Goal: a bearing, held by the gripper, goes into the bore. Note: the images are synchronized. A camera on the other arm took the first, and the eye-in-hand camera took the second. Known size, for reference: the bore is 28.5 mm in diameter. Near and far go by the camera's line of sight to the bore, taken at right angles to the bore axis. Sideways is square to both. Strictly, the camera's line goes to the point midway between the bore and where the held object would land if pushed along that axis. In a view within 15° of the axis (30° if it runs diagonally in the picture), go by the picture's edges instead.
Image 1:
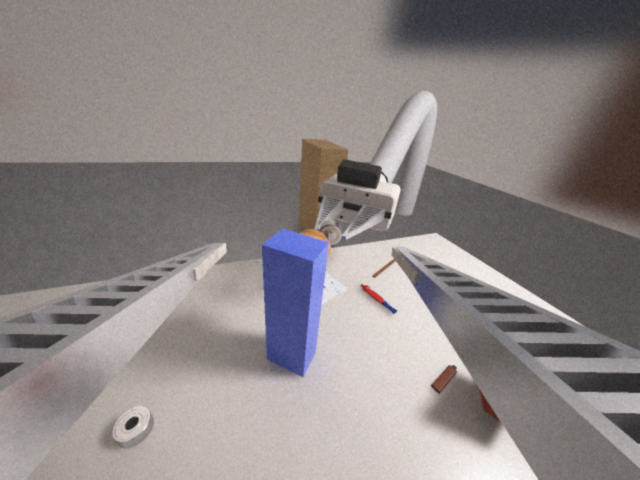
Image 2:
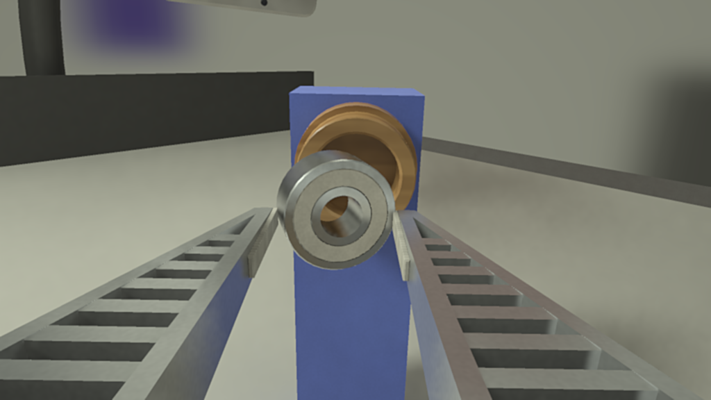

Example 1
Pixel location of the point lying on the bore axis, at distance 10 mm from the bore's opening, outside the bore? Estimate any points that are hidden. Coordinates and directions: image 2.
(355, 186)
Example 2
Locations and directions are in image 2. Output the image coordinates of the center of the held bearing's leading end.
(329, 202)
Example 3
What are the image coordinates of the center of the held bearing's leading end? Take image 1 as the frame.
(329, 235)
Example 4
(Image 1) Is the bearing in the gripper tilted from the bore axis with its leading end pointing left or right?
Right
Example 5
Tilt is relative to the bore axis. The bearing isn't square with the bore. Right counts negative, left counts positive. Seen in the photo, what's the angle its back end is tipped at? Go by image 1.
15.8°
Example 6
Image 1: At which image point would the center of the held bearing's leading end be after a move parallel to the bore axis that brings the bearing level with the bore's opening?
(320, 246)
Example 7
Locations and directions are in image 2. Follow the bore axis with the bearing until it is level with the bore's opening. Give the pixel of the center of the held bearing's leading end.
(334, 173)
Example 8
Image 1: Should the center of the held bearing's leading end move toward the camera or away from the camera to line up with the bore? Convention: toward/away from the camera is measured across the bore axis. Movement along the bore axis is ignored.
Away
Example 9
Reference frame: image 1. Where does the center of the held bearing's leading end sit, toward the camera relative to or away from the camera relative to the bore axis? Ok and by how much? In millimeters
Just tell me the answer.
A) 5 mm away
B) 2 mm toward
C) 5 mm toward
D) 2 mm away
C
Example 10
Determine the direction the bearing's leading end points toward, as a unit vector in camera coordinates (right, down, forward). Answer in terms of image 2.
[-0.30, -0.28, 0.91]
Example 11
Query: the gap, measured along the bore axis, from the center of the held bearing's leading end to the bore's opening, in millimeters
29
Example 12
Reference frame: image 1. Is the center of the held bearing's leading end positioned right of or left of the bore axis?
Right
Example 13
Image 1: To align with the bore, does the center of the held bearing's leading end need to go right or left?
Left
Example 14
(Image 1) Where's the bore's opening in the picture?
(313, 245)
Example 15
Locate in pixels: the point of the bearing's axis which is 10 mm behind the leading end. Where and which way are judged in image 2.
(339, 213)
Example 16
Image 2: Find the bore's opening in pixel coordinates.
(355, 178)
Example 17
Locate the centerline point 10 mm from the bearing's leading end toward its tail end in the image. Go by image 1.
(330, 230)
